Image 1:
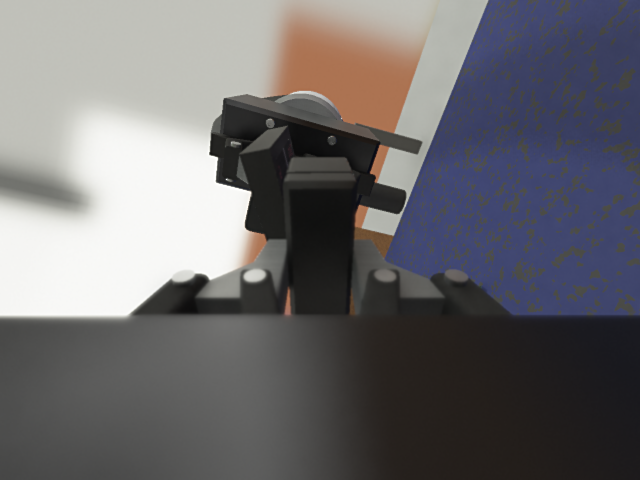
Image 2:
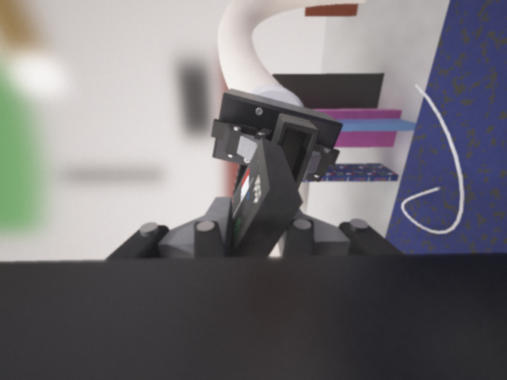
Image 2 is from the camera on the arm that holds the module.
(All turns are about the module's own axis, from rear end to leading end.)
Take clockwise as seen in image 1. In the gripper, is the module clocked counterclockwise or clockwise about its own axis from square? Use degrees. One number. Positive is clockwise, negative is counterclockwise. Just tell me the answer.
-26
